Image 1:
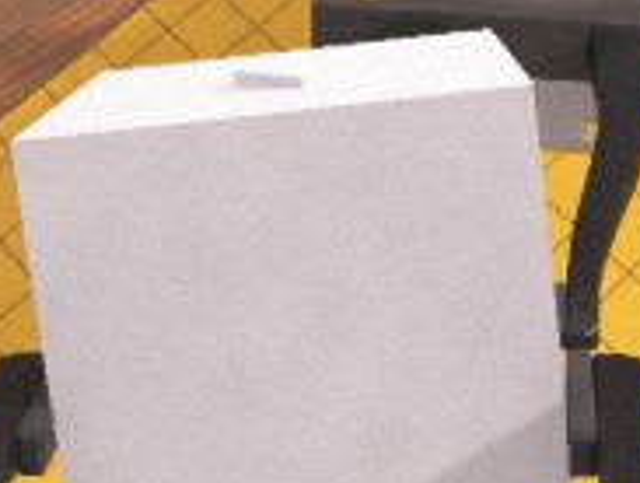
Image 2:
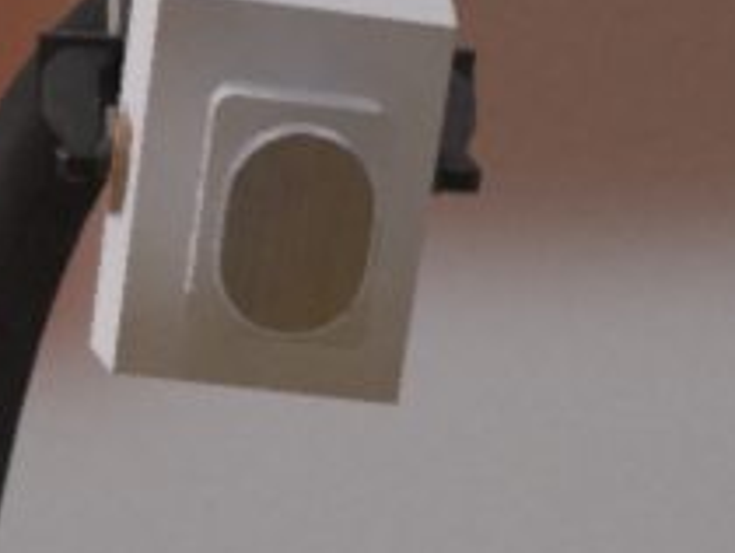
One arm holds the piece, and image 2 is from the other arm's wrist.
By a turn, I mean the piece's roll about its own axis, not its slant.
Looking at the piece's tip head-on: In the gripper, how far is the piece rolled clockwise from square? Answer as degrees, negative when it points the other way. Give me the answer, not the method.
6

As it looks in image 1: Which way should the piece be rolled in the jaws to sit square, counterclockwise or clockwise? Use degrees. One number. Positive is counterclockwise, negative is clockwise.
-6

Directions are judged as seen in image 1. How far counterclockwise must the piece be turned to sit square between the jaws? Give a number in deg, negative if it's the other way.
-6

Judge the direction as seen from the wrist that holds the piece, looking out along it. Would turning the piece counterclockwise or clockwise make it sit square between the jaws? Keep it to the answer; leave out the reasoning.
Clockwise
